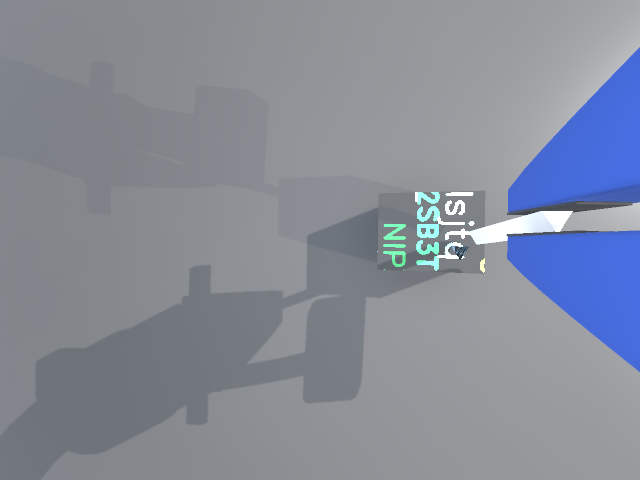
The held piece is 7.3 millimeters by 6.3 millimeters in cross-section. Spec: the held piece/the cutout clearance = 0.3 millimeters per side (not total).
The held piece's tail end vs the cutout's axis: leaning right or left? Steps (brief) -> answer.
Tip at (476, 236)
50 mm back along its center line: (524, 225)
If it were straight, that would be at (512, 231)
The difference has a component of 12.6 px right
At about 3.48 px/mm, that's 12.6 / 3.48 = 3.6 mm
Its tail end leans asin(3.6 / 50) = 4° that way, so its tip points left
Answer: Right

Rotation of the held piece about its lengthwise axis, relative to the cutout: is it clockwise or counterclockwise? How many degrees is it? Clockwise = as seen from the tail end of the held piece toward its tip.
0°

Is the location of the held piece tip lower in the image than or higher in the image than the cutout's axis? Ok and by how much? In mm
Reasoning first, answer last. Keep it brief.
Tip at (476, 236), cutout at (460, 251)
Gap along the axis ≈ 10.4 mm
Pushed straight in, it lands at (471, 236)
Its miss has a component of 14.6 px toward the top of the picture
Scale that way ≈ 1.92 px/mm
Offset = 14.6 / 1.92 = 7.6 mm
Answer: 7.6 mm higher

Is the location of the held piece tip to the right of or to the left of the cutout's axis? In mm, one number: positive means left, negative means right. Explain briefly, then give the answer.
Tip at (476, 236), cutout at (460, 251)
Gap along the axis ≈ 10.4 mm
Pushed straight in, it lands at (471, 236)
Its miss has a component of 11.8 px right
Scale that way ≈ 2.1 px/mm
Offset = 11.8 / 2.1 = 5.6 mm
Answer: -5.6
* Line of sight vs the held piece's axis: 17°
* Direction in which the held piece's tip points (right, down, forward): [0.20, 0.05, 0.98]
